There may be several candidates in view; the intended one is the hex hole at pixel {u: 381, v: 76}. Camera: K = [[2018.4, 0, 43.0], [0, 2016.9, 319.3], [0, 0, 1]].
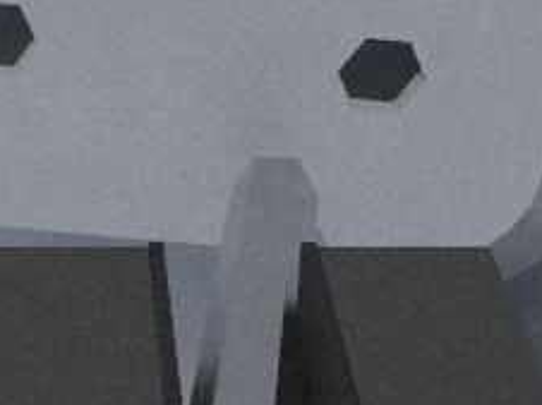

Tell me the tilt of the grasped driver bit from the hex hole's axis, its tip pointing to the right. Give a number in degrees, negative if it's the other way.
5
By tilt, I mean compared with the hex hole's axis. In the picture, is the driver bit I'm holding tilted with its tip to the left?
No
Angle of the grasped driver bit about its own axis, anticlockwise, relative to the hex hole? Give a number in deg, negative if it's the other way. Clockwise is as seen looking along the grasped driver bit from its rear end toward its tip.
6
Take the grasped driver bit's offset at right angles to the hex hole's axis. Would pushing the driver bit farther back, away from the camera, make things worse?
Yes
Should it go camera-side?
Yes.
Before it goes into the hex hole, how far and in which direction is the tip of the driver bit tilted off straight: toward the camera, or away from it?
10° away from the camera
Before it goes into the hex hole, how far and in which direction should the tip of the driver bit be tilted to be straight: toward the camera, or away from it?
10° toward the camera
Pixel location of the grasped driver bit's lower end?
(274, 191)
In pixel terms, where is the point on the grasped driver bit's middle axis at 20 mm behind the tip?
(263, 280)
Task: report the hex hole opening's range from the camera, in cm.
15.9 cm
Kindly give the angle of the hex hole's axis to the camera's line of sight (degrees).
24 degrees
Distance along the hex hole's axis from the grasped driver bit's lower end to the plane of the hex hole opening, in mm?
5.7 mm
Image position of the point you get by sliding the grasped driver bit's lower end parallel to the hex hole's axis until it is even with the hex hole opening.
(268, 161)
